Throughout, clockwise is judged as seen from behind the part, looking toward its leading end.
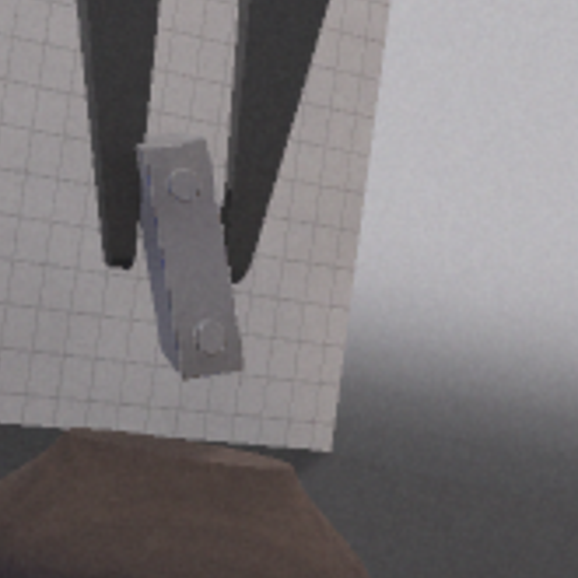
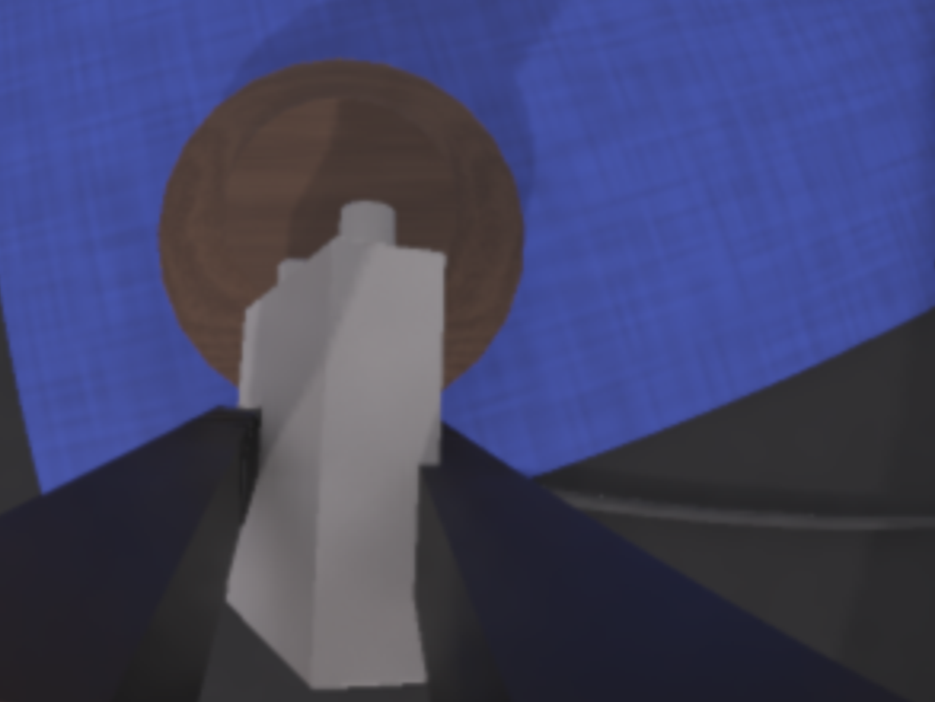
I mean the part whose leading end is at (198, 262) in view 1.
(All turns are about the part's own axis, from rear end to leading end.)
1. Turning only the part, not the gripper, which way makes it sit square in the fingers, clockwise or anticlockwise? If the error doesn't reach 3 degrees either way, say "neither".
anticlockwise
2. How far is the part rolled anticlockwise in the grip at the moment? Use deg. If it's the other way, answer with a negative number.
-17
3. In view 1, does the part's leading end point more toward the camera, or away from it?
toward
